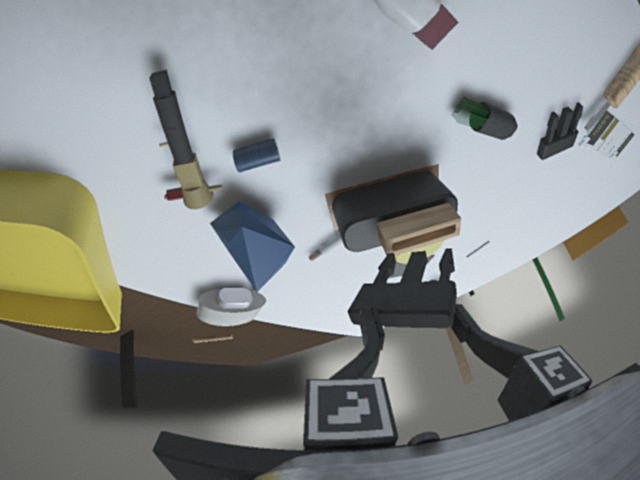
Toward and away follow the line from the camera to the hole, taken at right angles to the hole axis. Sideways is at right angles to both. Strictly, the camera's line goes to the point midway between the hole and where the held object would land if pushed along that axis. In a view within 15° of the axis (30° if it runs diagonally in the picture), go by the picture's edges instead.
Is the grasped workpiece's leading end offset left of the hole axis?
Yes
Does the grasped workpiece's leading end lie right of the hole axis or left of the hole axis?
Left
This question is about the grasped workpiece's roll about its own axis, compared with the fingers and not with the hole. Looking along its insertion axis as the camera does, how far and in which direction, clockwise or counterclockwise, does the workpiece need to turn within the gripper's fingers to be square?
It needs to turn 23° clockwise in the fingers.
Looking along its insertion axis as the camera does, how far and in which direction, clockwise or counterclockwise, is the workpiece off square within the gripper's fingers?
It's 23° counterclockwise off square in the fingers.
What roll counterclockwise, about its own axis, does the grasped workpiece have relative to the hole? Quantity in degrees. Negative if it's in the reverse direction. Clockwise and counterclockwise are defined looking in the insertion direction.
10
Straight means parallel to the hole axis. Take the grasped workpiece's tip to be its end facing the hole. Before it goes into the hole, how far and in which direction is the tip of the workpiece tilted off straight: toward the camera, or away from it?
28° away from the camera
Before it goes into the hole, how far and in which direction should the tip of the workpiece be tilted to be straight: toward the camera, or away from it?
28° toward the camera
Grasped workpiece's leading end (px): (419, 255)
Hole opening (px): (425, 237)
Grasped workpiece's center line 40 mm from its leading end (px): (397, 317)
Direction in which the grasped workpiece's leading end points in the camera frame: [0.46, -0.49, 0.74]
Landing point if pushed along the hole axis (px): (411, 241)
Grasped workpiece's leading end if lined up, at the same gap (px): (433, 251)
